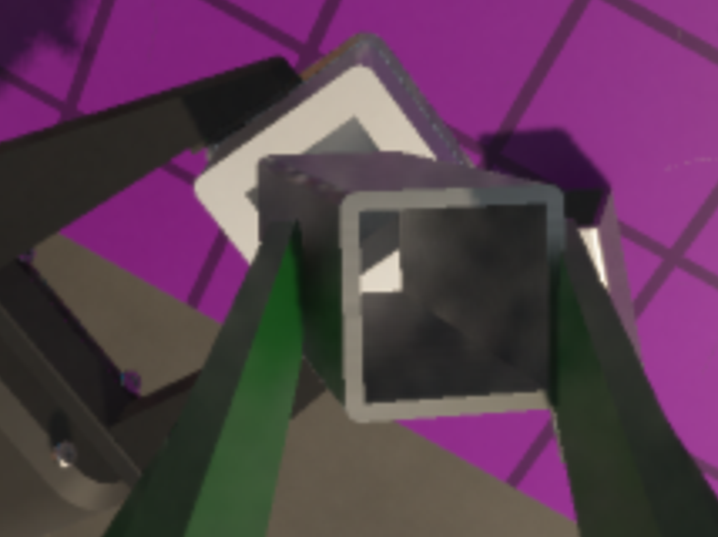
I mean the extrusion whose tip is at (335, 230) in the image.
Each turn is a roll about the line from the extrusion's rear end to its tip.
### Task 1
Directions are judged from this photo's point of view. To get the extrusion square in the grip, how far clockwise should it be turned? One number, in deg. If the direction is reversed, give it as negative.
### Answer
+1
